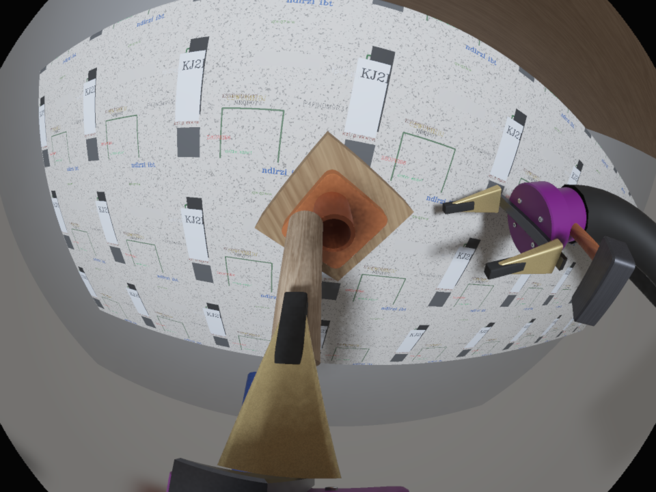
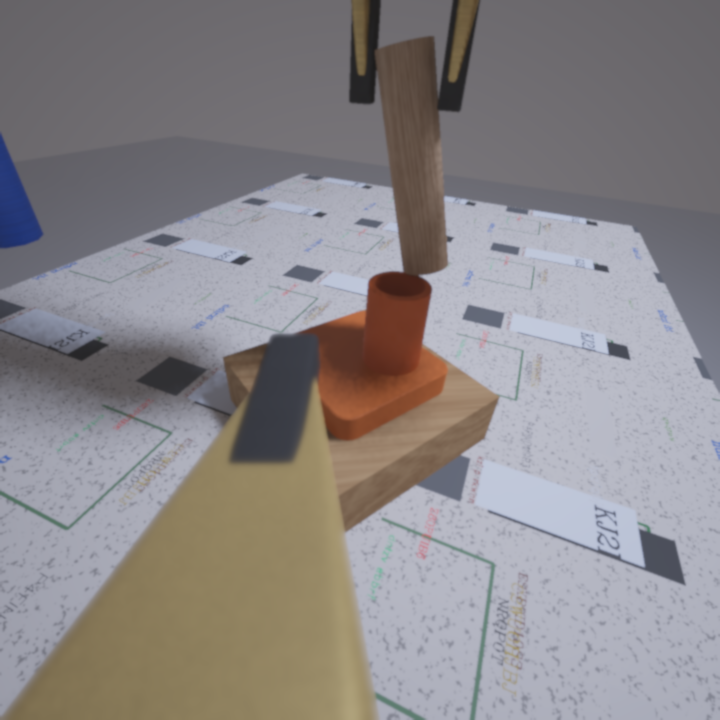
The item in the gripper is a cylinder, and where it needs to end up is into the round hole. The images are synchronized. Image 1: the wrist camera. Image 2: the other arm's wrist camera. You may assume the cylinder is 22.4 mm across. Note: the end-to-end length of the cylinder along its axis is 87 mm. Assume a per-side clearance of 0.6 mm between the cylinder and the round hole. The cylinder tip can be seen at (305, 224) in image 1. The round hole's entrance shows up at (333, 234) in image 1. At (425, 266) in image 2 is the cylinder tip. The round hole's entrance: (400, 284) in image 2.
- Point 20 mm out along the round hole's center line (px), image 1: (334, 250)
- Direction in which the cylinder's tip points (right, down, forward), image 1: [0.00, -0.74, 0.68]
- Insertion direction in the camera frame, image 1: [-0.01, -0.55, 0.84]
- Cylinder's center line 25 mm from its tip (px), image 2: (420, 214)
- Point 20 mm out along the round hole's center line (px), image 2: (405, 242)
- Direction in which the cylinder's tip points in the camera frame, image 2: [0.18, 0.82, 0.54]
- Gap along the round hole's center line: 2.9 mm
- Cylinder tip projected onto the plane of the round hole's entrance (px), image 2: (424, 271)
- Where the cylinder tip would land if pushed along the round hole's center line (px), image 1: (305, 222)
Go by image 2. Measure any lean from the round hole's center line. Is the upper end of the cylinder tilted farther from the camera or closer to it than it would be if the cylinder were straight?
farther
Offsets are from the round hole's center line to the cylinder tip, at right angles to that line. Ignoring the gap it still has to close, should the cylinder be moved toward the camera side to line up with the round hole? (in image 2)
Yes
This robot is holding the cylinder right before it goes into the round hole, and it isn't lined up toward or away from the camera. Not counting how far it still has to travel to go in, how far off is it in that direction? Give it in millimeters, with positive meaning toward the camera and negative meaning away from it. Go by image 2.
-17.7 mm
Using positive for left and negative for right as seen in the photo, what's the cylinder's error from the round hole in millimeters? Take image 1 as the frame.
+18.8 mm
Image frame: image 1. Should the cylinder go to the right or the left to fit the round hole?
It should go to the right.
